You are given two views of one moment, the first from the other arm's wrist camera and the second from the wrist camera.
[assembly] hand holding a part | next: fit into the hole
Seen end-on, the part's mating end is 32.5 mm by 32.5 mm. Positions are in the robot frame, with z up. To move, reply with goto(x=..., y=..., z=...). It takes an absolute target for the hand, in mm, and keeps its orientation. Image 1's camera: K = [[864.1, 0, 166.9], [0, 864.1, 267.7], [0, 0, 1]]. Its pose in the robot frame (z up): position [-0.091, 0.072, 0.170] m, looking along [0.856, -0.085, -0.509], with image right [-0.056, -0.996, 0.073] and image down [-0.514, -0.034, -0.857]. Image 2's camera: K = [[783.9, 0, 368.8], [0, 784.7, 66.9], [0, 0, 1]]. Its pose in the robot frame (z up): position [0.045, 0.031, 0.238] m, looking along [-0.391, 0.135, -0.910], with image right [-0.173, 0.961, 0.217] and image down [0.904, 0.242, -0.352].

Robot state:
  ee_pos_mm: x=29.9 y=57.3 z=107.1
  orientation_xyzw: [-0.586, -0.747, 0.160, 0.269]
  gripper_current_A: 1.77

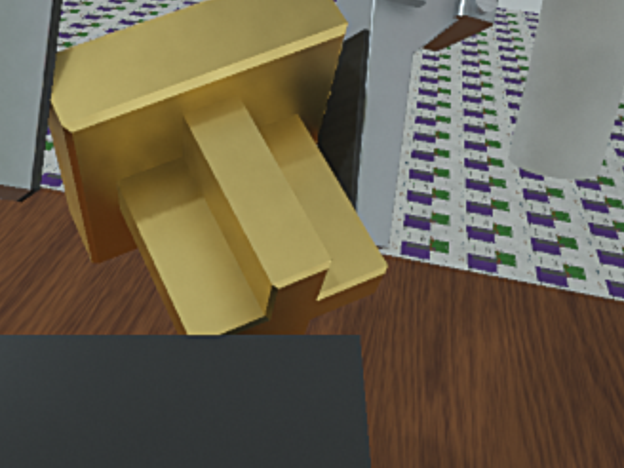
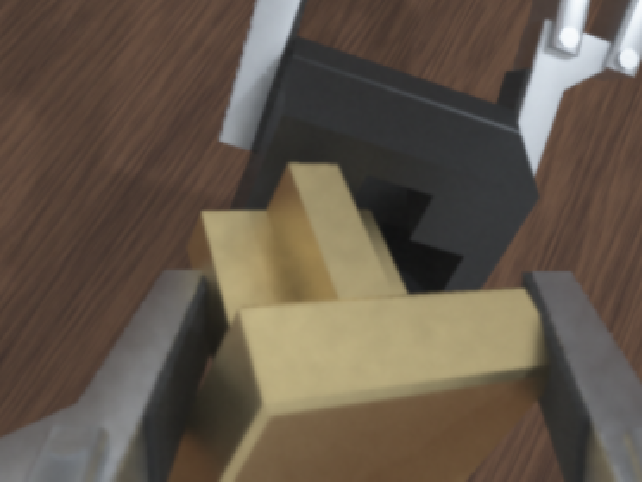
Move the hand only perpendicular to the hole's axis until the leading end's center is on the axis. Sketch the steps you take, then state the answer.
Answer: Now at x=29.9 y=57.3 z=107.1
Move by x=5.9 y=18.2 z=-7.6
x: 29.9 + 5.9 = 35.8
y: 57.3 + 18.2 = 75.5
z: 107.1 - 7.6 = 99.5
Answer: goto(x=35.8, y=75.5, z=99.5)
